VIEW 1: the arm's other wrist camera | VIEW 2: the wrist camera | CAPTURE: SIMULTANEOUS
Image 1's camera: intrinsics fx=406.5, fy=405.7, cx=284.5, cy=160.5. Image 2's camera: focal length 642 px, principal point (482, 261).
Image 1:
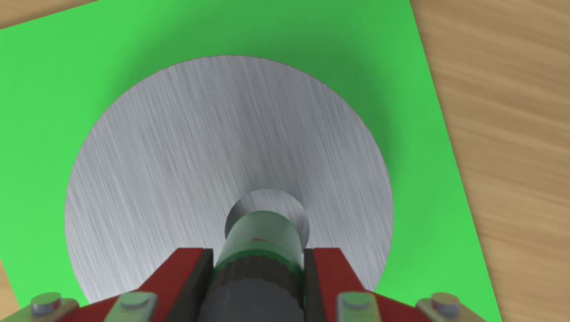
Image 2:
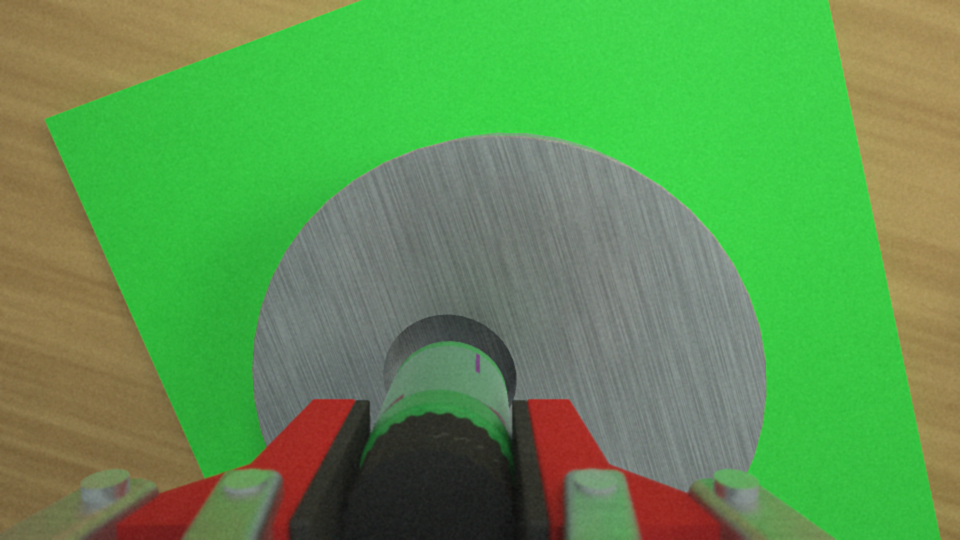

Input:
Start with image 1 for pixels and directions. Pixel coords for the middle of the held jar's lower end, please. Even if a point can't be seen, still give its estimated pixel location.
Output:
(264, 243)
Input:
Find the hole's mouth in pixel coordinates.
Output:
(267, 230)
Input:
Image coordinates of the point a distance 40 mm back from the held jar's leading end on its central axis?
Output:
(254, 306)
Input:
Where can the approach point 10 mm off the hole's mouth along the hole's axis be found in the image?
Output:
(268, 238)
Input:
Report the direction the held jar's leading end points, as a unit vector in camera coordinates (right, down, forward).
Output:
[0.00, -0.14, 0.99]
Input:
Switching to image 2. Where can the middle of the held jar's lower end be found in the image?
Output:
(449, 394)
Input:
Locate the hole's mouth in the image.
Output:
(449, 378)
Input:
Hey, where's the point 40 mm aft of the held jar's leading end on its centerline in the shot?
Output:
(434, 493)
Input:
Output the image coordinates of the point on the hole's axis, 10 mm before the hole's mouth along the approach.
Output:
(442, 398)
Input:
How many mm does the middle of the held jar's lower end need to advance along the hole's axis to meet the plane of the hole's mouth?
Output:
11.0 mm
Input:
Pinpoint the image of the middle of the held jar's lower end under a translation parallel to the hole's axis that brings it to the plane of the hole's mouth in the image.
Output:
(456, 372)
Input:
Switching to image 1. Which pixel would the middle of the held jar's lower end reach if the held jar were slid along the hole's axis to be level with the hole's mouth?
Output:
(262, 235)
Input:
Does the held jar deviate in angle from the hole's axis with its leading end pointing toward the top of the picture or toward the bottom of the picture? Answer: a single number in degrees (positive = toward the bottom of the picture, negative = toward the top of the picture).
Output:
-5
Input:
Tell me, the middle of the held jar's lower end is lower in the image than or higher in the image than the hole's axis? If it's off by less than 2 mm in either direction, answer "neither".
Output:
neither
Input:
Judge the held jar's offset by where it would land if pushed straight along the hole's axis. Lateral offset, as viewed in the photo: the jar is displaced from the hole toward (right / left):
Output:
Left
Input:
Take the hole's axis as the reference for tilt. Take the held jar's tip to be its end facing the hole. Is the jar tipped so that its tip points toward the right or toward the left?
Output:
Its tip points toward the right.
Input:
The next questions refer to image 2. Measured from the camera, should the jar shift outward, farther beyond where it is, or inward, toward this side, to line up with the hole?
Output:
Outward
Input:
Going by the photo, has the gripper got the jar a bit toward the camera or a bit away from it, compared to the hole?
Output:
A bit toward the camera, 1.9 mm.
